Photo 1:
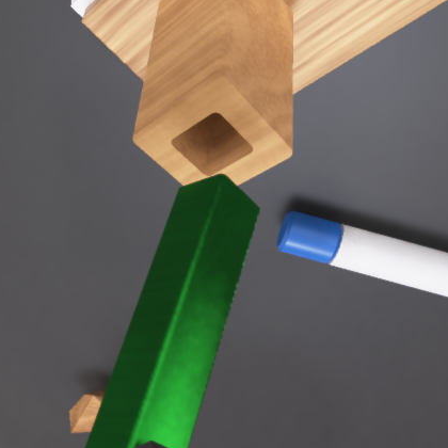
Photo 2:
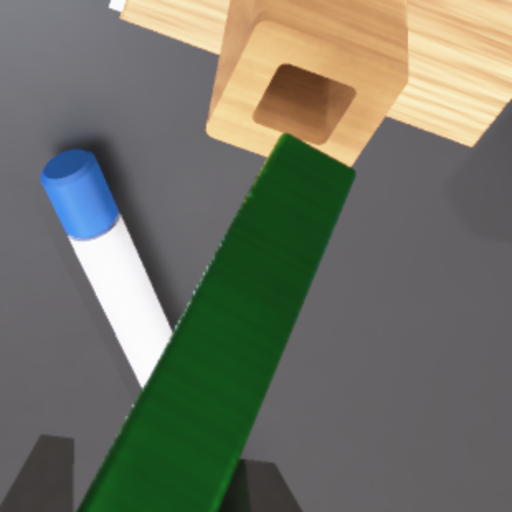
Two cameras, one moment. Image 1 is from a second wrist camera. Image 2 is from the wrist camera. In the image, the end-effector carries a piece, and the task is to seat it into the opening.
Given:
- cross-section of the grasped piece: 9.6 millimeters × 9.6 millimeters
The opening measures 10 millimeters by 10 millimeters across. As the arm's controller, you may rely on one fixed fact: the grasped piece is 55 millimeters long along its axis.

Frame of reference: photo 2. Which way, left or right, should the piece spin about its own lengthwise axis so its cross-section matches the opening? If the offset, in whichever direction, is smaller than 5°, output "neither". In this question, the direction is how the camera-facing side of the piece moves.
neither
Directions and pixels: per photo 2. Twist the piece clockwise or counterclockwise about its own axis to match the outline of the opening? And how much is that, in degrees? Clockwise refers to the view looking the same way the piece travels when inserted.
0°
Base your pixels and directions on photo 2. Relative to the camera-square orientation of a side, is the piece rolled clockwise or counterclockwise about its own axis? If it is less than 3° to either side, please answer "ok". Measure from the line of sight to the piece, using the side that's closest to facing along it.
Clockwise
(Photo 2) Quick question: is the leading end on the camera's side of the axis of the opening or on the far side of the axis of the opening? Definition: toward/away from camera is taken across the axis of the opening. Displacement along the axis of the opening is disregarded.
Far side
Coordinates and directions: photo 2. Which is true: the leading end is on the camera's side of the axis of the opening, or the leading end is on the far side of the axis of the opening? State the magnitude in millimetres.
1.8 mm to the far side
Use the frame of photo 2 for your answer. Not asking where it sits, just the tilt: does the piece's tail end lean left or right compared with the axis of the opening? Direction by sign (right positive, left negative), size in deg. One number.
-13
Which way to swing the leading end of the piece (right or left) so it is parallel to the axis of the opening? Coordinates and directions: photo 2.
Left
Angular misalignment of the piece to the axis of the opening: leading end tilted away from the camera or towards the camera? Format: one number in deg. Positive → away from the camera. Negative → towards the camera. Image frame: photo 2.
6
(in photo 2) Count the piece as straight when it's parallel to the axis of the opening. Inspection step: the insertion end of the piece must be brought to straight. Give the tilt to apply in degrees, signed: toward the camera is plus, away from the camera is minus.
6°
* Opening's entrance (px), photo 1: (211, 146)
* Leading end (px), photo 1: (219, 199)
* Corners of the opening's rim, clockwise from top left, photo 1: (168, 141), (216, 110), (255, 150), (207, 177)
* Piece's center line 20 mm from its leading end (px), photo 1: (180, 314)
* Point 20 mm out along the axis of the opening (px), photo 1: (202, 242)
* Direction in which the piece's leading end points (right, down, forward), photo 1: [0.31, -0.89, 0.34]
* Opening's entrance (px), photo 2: (302, 105)
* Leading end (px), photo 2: (302, 179)
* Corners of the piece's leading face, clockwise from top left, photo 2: (283, 130), (359, 171), (321, 226), (250, 187)
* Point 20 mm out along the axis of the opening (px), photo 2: (292, 223)
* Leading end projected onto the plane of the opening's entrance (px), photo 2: (307, 117)
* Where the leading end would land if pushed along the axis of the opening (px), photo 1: (223, 147)
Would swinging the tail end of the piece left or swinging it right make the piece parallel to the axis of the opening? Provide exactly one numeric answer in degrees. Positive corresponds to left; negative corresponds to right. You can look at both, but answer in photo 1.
-11
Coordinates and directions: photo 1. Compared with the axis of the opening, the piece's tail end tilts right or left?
Left
